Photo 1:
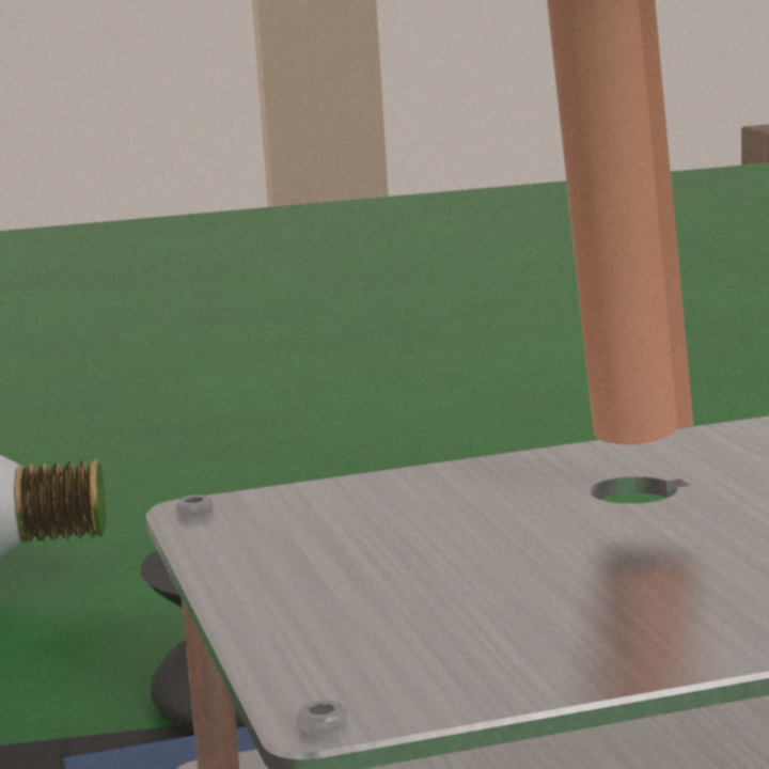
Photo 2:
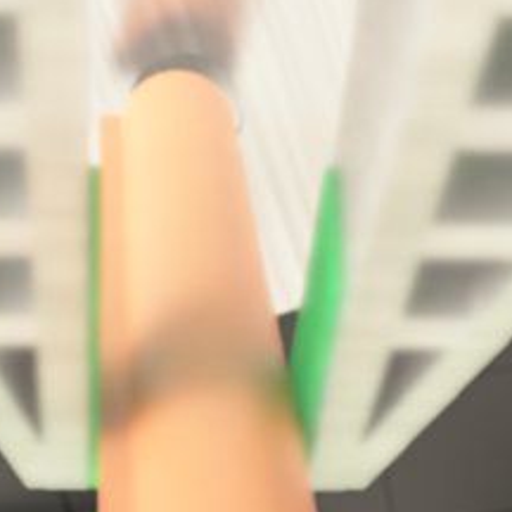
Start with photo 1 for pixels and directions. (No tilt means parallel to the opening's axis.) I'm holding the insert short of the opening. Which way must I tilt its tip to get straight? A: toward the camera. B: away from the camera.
A

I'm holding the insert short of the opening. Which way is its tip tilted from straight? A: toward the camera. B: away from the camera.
B

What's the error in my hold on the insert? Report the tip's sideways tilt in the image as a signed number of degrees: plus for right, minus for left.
4°

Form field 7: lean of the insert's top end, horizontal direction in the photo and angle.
Left, 4°

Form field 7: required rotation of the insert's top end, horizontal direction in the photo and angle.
Right, 4°

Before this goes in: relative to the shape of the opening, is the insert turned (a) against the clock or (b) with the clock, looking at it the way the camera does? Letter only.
b

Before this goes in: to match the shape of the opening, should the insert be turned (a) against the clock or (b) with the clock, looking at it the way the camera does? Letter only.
a

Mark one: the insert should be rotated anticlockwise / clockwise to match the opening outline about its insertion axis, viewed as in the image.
anticlockwise

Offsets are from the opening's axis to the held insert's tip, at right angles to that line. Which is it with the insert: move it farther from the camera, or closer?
Move it farther from the camera, 1 mm.

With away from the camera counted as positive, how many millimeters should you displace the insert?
1 mm

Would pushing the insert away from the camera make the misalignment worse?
No
